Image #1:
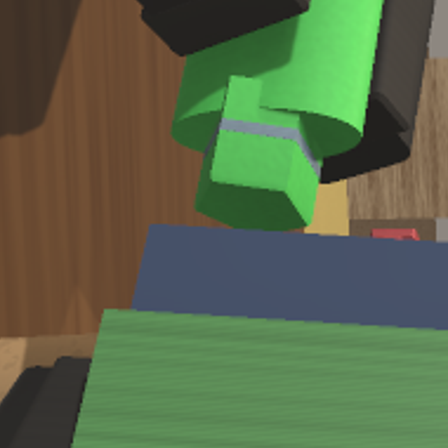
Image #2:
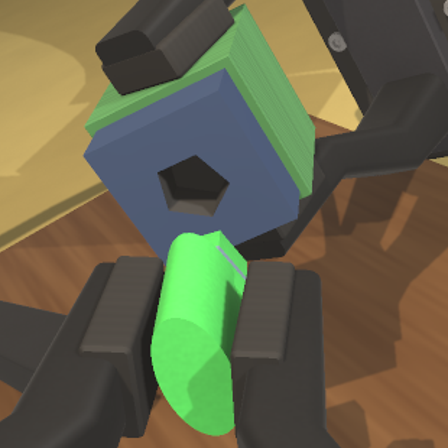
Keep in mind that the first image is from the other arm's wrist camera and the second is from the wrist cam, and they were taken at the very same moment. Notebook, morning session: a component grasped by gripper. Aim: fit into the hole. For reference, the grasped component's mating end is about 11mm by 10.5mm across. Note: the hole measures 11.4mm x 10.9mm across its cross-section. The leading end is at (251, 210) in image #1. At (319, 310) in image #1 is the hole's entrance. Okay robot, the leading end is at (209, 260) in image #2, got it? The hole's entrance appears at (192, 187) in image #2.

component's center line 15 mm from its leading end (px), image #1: (276, 73)
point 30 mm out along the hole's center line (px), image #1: (358, 50)
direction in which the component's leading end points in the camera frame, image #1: [-0.09, 0.92, -0.37]
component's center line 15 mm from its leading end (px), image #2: (203, 315)
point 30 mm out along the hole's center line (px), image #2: (158, 302)
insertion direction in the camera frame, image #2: [-0.02, -0.54, 0.84]
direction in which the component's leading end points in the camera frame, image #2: [-0.10, -0.47, 0.88]
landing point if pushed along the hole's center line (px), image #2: (217, 224)
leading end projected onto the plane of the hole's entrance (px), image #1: (233, 306)
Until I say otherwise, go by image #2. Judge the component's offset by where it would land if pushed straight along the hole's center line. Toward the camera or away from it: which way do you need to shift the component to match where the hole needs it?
Toward
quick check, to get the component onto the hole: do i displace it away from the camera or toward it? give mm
toward the camera, 5.6 mm
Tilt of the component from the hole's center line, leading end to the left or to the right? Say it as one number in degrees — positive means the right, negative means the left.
-3
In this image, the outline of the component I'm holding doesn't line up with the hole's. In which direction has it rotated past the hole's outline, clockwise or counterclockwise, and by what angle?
Clockwise, 12°.
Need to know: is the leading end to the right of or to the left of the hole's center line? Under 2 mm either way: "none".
right
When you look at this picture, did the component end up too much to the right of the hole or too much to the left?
right
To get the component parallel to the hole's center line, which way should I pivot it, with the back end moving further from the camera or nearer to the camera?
further
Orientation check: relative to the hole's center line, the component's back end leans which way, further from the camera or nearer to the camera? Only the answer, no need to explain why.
nearer
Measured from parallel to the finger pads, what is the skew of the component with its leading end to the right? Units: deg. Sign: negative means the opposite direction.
-6
